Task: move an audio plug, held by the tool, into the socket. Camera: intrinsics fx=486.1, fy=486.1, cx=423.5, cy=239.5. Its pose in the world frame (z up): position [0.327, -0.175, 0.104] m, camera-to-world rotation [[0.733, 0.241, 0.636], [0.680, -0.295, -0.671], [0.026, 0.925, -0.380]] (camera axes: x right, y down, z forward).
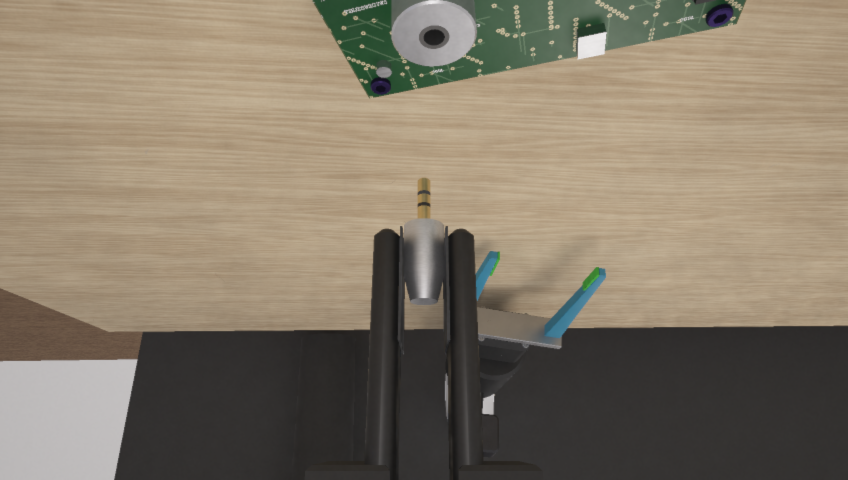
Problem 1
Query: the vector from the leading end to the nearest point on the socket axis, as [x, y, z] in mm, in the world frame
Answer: [-26.3, 31.7, 0.0]
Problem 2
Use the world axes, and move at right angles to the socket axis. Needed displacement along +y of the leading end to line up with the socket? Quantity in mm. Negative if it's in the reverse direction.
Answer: 31.7
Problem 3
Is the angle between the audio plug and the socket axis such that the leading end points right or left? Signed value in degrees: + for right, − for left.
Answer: 1
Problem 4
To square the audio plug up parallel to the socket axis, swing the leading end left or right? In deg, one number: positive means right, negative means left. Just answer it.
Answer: -1
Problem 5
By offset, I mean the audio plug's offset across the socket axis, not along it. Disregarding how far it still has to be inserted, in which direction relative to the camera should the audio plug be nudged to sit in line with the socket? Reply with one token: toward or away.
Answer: toward
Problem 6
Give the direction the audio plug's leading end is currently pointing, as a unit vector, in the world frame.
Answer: [0.02, 0.02, -1.00]
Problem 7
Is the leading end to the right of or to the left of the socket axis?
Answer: Left
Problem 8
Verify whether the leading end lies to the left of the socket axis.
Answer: Yes
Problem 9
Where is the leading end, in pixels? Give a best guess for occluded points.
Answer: [423, 179]
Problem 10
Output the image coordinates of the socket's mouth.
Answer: [434, 37]
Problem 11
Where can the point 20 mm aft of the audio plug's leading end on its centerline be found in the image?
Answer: [423, 248]
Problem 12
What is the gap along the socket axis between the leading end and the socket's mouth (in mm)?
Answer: 9.3
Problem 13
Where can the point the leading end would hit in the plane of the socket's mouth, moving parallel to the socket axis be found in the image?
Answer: [423, 150]
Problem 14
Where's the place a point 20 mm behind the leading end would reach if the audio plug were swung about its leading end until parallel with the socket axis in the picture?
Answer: [426, 248]
